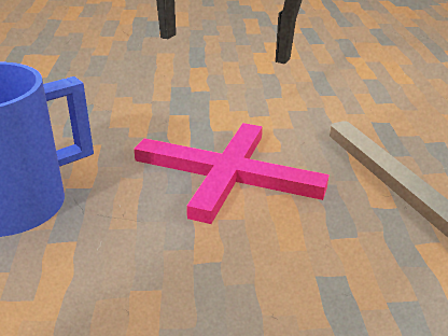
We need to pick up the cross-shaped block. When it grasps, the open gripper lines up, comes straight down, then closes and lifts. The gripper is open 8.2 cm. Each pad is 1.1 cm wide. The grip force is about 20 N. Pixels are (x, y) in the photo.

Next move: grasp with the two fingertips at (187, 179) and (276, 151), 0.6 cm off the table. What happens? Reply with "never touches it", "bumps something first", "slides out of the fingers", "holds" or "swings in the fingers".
holds
